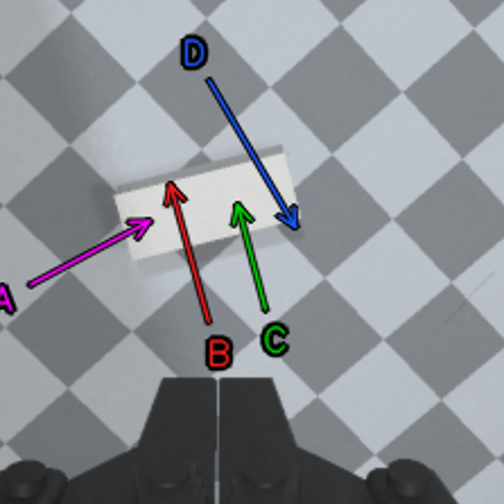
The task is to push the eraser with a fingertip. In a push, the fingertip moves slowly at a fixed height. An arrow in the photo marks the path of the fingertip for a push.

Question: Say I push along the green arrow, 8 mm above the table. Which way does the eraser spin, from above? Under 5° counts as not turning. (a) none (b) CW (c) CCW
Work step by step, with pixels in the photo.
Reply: The push goes from [265, 309] to [237, 205].
In the photo, it goes mostly up.
The center of mass is at [208, 201].
The push's line passes right of the center of mass.
Pushing up, right of the center of mass, turns it counterclockwise.
Answer: c
